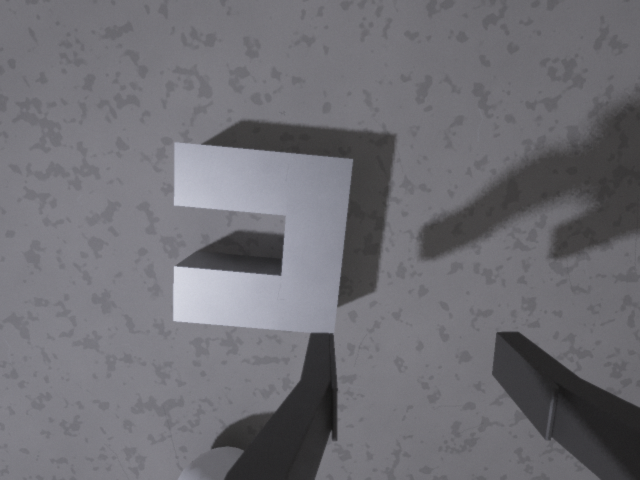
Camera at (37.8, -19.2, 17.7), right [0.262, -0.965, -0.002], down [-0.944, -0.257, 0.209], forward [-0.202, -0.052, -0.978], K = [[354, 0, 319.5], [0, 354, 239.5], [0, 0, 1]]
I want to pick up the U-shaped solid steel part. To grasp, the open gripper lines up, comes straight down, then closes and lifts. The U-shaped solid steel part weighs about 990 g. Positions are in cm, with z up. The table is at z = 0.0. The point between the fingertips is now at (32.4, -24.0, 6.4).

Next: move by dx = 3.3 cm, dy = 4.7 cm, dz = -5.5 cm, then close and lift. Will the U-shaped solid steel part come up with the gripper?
No
